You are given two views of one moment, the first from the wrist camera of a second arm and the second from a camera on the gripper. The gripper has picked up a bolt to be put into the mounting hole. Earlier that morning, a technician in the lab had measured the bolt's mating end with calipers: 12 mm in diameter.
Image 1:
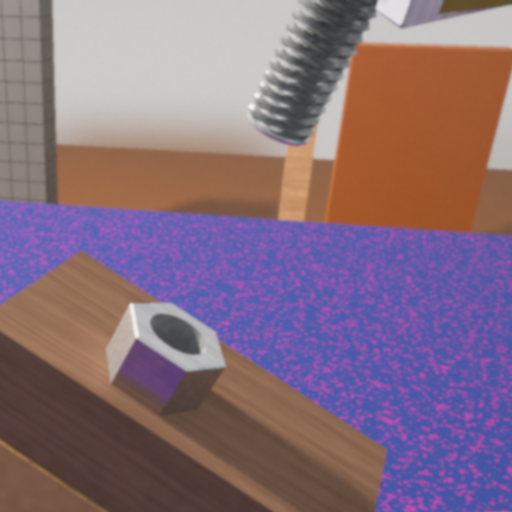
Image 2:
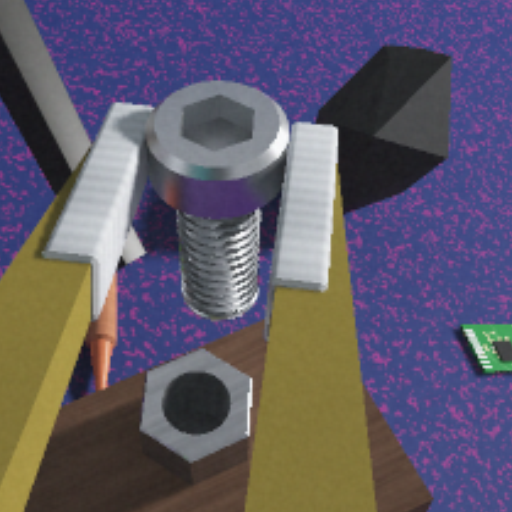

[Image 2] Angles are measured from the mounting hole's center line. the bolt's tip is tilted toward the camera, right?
yes

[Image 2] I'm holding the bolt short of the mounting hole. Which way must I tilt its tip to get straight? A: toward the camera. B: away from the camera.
B

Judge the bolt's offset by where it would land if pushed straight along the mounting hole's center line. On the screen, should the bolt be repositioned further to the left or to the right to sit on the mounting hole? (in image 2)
It should be repositioned further to the left.
